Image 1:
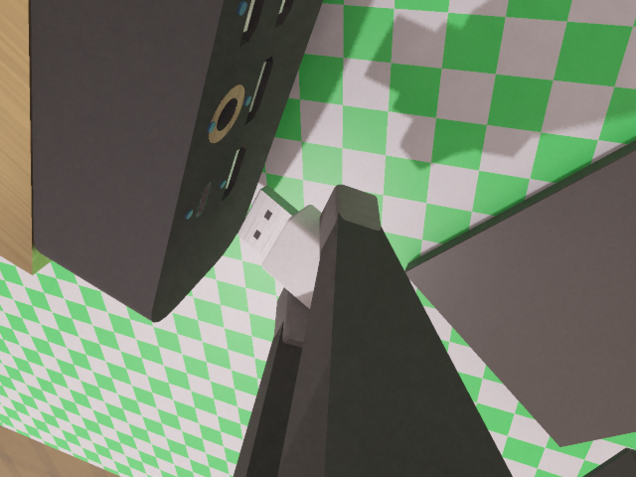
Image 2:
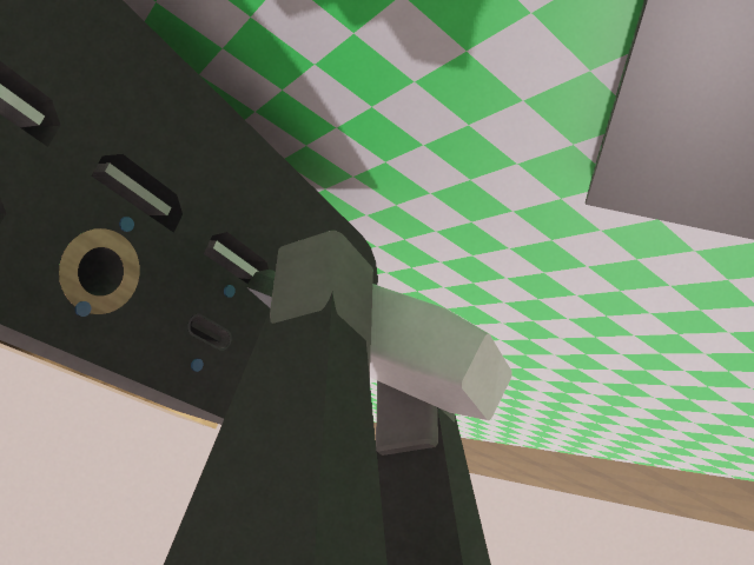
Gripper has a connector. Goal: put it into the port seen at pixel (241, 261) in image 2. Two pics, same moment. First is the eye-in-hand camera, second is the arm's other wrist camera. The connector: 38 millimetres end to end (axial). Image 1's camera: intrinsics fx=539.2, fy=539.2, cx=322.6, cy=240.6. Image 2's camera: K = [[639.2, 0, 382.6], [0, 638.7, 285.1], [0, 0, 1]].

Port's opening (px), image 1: [234, 171]
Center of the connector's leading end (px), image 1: [253, 208]
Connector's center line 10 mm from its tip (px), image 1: [288, 238]
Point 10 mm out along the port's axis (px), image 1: [273, 194]
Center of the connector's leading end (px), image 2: [277, 296]
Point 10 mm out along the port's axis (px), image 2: [285, 265]
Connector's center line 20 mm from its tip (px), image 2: [376, 335]
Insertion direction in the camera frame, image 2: [-0.81, -0.08, 0.57]
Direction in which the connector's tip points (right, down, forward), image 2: [-0.79, -0.26, 0.56]
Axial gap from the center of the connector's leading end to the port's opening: 8.1 mm
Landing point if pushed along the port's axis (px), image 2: [242, 291]
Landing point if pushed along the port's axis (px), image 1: [222, 189]
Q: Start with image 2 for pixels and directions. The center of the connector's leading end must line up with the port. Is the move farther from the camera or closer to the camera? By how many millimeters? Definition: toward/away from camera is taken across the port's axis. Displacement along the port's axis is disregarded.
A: 0.8 mm closer
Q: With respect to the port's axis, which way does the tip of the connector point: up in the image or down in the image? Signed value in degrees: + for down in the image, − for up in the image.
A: -11
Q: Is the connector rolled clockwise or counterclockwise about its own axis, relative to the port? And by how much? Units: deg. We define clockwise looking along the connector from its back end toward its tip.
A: 4° clockwise
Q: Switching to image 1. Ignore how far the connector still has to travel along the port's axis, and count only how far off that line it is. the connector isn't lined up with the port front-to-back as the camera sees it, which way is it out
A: forward, toward the camera
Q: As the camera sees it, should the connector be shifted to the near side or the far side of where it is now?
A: the far side
